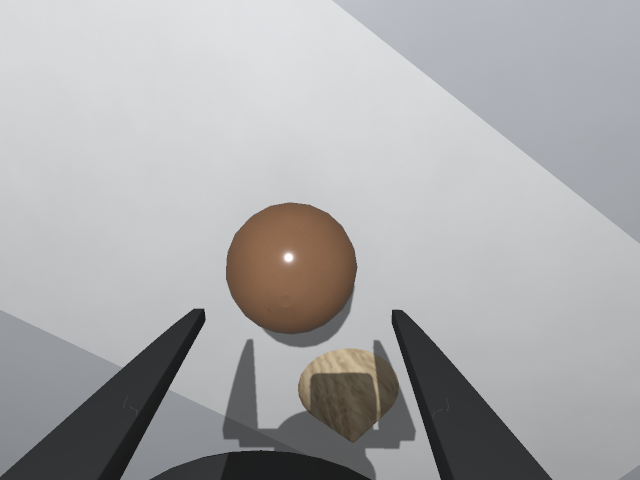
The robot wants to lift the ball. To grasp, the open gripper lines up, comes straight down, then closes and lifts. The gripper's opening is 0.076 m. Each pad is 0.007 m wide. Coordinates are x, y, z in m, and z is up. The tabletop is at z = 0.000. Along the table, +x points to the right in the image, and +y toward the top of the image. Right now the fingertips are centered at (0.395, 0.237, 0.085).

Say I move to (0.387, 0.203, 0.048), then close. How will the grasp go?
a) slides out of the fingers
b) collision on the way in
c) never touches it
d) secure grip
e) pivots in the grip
a

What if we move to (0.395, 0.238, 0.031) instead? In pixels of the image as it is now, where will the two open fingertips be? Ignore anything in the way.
(236, 257) and (373, 258)

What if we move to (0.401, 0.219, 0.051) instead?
(241, 307) and (387, 308)

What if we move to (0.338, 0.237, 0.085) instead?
(64, 313) and (250, 314)

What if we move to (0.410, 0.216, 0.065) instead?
(253, 328) and (411, 329)

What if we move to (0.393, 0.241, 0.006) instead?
(242, 236) and (365, 237)

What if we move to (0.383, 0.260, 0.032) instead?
(209, 219) and (352, 220)

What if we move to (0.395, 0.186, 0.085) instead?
(218, 408) and (383, 409)
